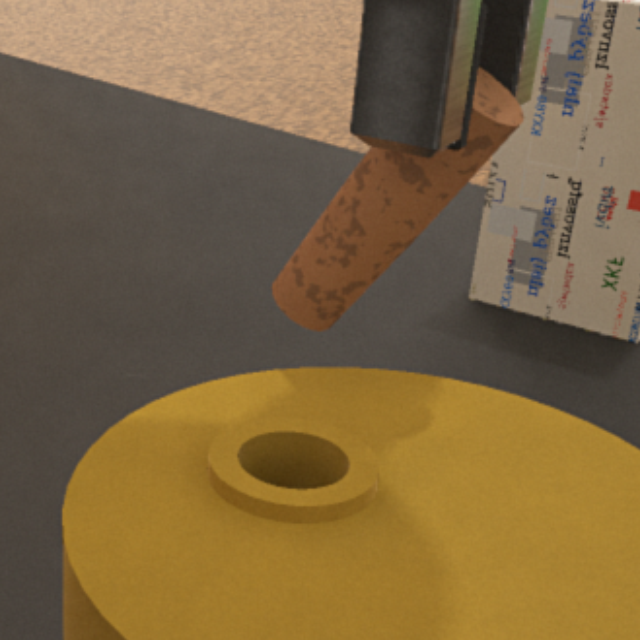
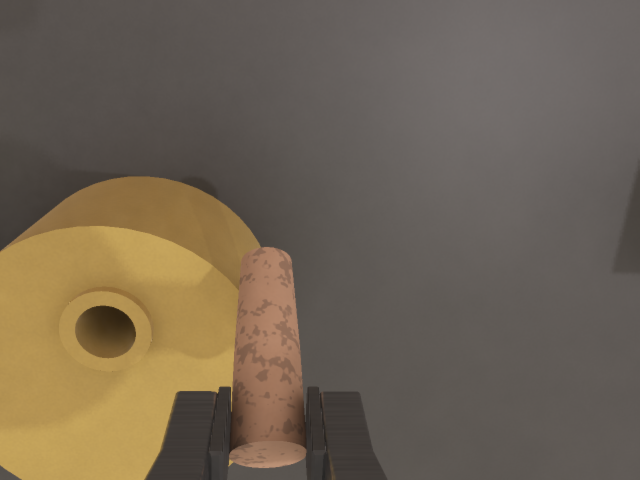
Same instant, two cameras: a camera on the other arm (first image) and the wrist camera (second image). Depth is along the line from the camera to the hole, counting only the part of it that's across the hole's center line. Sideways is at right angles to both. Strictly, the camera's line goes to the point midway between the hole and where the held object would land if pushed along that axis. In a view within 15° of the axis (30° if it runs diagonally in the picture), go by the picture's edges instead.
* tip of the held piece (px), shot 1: [302, 303]
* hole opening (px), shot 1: [293, 459]
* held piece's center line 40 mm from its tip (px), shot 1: [458, 117]
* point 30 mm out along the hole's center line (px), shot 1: [314, 245]
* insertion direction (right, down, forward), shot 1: [-0.02, 0.89, 0.46]
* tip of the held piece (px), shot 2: [266, 262]
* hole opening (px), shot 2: [105, 332]
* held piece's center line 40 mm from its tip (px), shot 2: [268, 428]
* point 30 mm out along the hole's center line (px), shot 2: [64, 405]
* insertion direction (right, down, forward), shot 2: [-0.07, -0.34, 0.94]
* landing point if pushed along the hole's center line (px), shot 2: [266, 257]
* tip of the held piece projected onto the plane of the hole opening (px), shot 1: [301, 321]
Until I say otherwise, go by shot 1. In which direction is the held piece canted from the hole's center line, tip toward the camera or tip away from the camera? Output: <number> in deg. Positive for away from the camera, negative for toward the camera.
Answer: 14
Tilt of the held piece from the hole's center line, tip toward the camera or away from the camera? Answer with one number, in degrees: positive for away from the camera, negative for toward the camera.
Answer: 14
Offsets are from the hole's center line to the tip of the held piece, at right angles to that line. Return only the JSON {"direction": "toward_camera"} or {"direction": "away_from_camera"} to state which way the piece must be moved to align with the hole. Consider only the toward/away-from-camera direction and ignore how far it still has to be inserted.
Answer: {"direction": "toward_camera"}
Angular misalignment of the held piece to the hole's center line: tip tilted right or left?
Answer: left
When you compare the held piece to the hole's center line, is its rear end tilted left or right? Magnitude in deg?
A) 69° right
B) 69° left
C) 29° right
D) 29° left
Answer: C
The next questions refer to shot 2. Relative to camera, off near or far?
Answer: Near
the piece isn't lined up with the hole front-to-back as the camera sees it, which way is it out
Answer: forward, toward the camera
